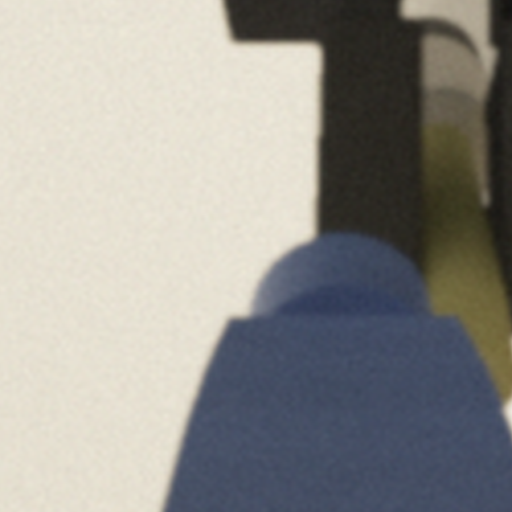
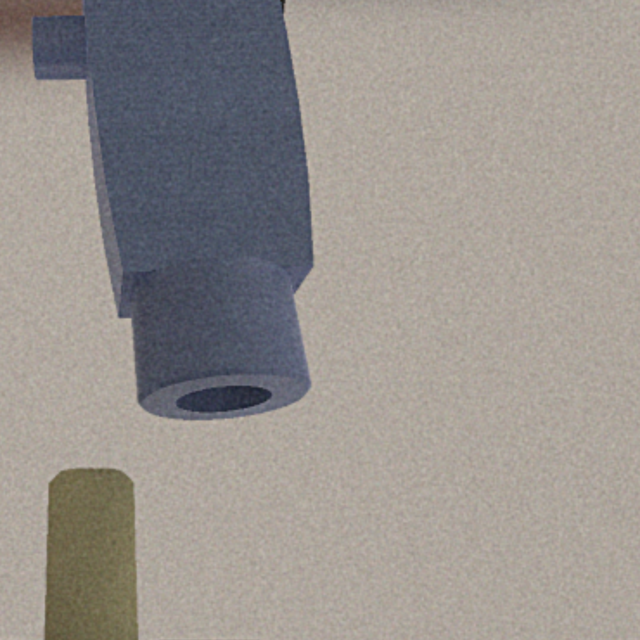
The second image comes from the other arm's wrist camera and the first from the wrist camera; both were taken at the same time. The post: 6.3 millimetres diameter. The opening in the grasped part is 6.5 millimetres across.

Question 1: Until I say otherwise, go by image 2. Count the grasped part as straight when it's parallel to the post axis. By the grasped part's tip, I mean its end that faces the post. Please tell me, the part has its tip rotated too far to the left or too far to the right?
Too far to the right.

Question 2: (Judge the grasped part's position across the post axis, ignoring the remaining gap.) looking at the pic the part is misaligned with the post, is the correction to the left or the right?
to the left

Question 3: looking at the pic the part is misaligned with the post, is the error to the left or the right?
to the right

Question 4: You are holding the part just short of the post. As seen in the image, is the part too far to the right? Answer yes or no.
Yes

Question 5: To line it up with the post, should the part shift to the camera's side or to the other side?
the other side

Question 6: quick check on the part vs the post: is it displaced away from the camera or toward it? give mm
toward the camera, 5.0 mm

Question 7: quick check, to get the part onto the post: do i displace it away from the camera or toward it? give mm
away from the camera, 5.0 mm
